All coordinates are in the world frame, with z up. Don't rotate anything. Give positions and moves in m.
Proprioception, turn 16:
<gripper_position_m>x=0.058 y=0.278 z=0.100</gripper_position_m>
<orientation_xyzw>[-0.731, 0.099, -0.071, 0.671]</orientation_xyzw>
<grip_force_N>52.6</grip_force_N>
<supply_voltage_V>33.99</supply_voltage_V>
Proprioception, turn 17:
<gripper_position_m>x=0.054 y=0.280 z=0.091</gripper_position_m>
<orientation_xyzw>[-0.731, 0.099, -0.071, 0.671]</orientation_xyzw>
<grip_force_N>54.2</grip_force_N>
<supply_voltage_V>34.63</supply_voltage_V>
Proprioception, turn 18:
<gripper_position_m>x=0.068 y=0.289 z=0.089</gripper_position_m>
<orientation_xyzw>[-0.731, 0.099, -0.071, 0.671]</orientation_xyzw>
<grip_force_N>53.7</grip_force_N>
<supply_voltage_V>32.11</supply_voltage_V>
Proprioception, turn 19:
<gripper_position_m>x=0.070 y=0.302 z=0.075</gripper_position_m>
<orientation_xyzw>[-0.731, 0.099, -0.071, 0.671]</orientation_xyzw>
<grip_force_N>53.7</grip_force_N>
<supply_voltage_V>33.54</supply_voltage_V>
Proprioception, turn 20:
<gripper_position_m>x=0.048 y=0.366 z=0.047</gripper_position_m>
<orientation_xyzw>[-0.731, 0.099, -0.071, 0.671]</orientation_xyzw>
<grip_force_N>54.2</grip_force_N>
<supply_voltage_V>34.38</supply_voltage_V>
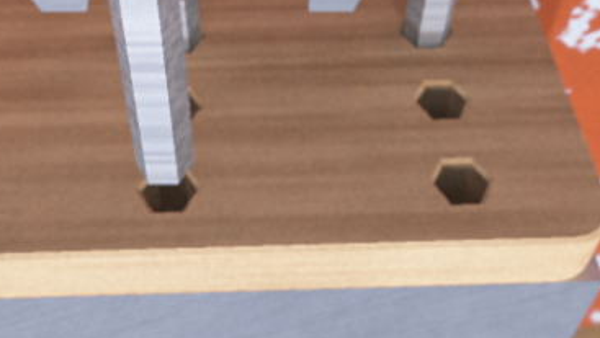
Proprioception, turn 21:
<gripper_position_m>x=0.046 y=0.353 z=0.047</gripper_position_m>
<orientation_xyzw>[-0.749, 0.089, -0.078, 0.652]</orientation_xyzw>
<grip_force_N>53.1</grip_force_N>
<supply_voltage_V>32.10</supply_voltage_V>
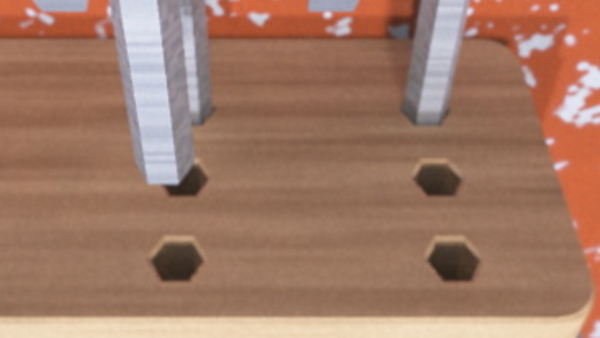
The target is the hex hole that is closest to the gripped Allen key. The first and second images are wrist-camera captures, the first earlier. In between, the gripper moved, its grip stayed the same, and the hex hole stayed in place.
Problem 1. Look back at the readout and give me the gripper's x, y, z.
x=0.046 y=0.353 z=0.047

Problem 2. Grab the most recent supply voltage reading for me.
32.10 V

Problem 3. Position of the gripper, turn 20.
x=0.048 y=0.366 z=0.047
